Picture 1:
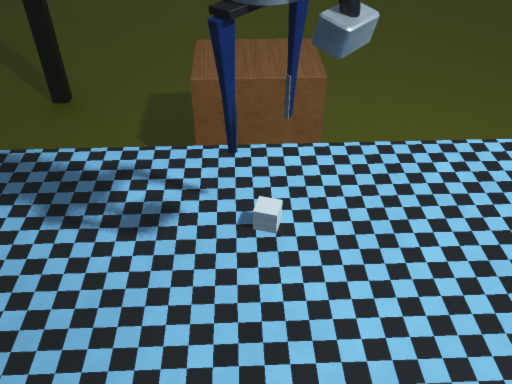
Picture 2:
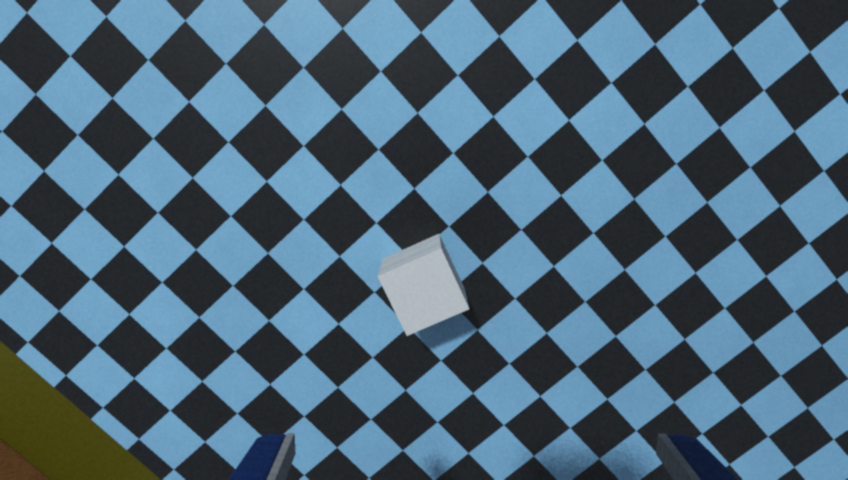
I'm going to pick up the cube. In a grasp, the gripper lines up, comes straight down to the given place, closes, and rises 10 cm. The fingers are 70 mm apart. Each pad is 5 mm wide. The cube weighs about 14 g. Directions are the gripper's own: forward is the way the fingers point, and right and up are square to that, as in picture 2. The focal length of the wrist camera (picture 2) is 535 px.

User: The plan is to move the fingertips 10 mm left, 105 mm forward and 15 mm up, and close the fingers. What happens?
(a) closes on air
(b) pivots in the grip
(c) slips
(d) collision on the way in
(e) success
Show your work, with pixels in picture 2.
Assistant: Open fingertips: (333, 244) and (518, 244)
Their height above the table: 10 mm
Way in: clear.
The fingers overlap it by 14 mm from their tips.
They meet a corner or a slope.
That's too steep for friction to hold.
Answer: c

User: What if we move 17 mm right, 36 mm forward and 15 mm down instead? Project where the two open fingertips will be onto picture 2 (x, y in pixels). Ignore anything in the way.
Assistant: (394, 412) and (657, 413)
